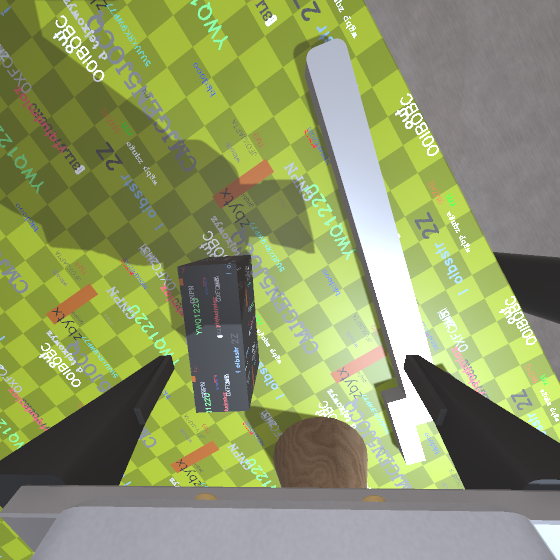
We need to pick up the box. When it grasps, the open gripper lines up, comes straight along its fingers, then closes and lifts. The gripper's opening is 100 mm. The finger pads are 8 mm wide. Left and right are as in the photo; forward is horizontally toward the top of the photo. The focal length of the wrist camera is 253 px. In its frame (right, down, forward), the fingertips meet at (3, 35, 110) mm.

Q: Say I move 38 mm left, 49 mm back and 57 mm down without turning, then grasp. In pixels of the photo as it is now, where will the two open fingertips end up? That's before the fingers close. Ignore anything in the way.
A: (160, 385) and (303, 385)

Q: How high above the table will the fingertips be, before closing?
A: 15 mm

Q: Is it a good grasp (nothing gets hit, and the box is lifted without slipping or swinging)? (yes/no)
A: no

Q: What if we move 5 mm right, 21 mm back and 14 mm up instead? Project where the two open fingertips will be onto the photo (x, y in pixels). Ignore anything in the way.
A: (175, 426) and (429, 427)

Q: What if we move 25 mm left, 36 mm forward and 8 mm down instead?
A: (120, 277) and (344, 274)

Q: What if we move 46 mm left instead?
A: (69, 360) and (295, 359)

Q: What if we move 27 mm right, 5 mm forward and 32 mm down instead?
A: (246, 325) and (428, 324)
